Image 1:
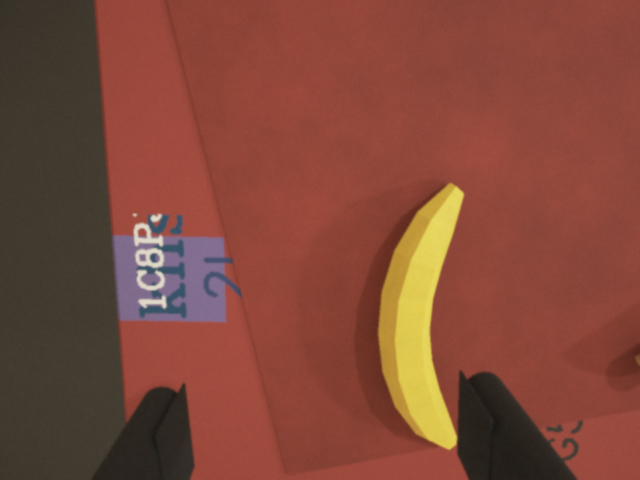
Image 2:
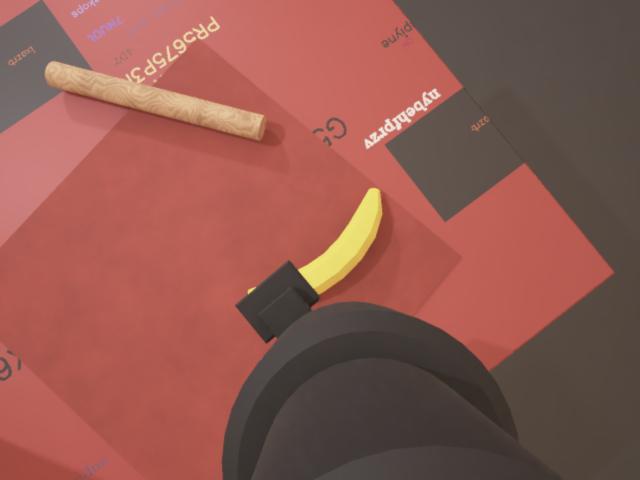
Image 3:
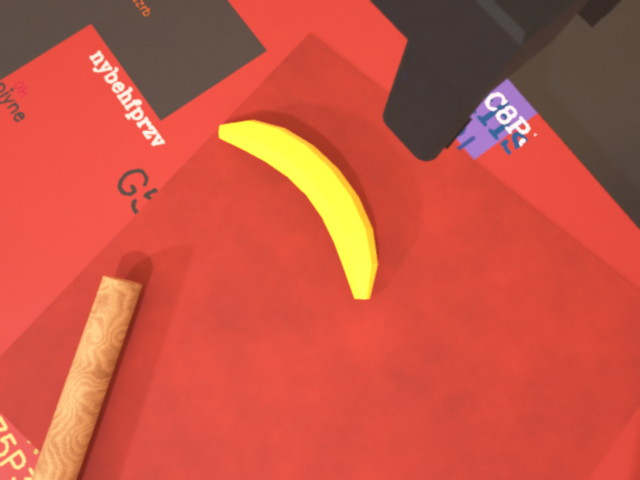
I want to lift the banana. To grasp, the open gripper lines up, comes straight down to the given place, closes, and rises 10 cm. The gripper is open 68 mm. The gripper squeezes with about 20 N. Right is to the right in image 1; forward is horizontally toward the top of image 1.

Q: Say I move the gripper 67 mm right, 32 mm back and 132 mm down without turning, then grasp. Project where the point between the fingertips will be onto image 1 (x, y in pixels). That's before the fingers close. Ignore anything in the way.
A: [440, 327]

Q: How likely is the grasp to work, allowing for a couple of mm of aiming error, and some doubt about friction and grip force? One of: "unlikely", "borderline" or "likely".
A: borderline

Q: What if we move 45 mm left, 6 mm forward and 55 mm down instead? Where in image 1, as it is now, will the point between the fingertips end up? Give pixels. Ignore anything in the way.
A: [198, 315]

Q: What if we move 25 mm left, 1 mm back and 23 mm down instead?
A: [238, 377]

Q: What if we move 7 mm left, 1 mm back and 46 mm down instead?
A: [301, 342]

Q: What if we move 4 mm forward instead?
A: [324, 405]

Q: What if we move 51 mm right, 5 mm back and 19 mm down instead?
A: [493, 394]

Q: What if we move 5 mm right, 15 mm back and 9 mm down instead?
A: [342, 447]

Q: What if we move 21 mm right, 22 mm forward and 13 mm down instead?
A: [402, 318]
